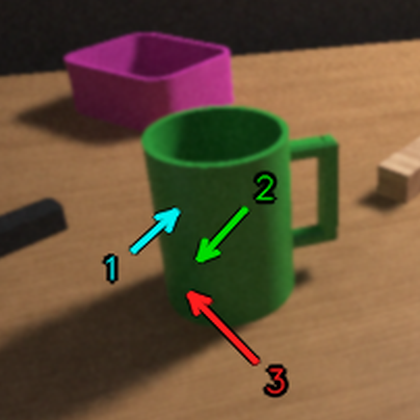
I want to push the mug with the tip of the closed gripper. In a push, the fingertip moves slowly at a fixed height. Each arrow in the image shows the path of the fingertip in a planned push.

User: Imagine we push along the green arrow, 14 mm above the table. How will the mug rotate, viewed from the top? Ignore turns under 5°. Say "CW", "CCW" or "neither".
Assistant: CCW
